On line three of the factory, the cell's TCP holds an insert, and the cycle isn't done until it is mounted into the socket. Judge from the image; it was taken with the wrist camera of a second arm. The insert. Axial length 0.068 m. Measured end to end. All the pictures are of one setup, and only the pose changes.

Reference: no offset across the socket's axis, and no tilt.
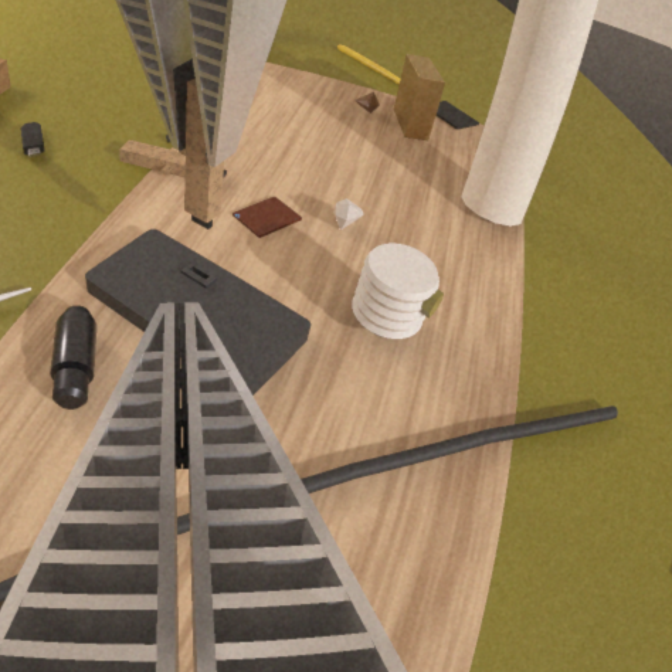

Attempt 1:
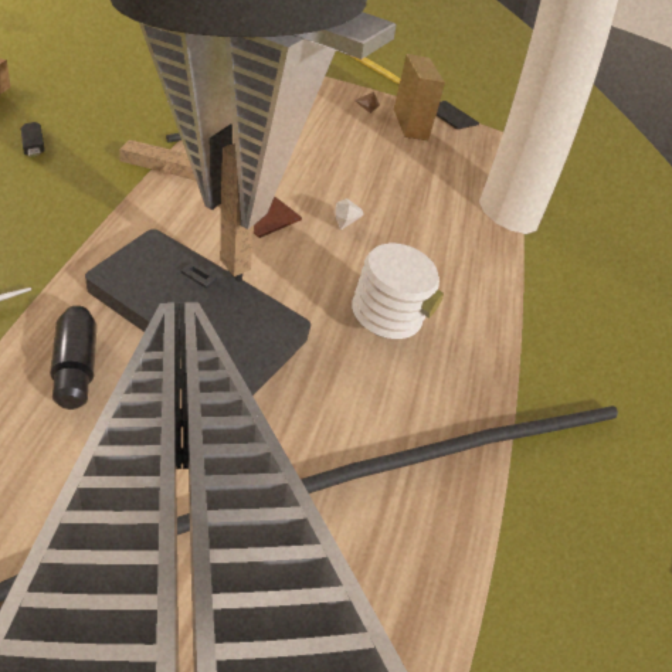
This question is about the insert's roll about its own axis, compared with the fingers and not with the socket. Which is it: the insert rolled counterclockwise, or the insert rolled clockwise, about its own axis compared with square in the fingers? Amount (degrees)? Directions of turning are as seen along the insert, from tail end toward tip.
clockwise, 21 deg

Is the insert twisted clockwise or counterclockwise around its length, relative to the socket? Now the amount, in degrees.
clockwise, 21 deg

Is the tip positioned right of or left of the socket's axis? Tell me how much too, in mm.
right, 17 mm
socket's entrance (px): [199, 272]
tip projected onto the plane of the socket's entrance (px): [234, 275]
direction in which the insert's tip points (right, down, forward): [0.03, 0.63, 0.77]
